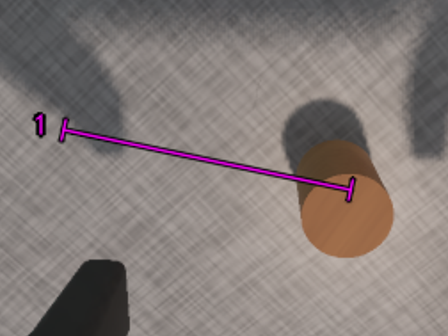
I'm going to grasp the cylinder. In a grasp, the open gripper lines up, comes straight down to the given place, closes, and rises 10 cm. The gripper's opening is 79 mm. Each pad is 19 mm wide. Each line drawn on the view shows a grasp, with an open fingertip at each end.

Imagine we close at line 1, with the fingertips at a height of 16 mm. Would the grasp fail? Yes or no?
Yes
